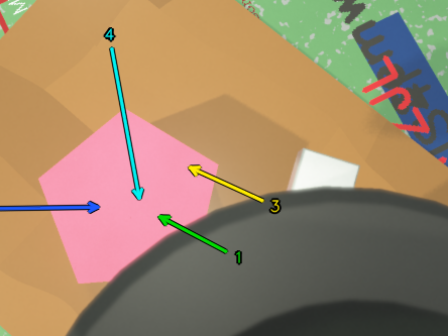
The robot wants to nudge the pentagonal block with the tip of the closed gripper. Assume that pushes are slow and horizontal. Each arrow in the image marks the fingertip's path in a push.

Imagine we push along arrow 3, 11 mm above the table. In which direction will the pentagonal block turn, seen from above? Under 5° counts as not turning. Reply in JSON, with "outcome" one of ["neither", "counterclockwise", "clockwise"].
{"outcome": "counterclockwise"}
